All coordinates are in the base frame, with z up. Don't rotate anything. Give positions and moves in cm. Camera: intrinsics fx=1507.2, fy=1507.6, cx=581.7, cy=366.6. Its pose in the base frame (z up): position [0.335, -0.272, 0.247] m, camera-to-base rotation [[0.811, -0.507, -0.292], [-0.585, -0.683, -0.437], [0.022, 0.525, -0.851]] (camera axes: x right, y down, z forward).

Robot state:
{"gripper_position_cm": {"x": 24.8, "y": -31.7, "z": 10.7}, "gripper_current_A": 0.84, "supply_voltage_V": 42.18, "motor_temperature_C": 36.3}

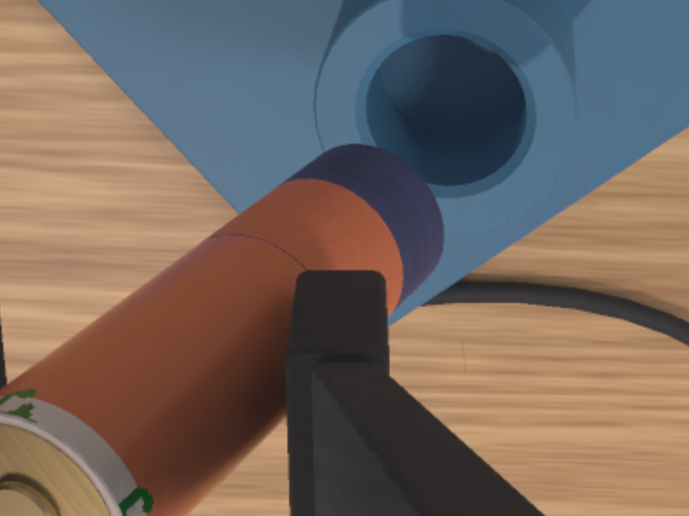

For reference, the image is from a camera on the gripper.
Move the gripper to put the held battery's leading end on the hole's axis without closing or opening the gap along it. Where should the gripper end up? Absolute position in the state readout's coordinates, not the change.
{"x": 25.6, "y": -32.0, "z": 10.7}
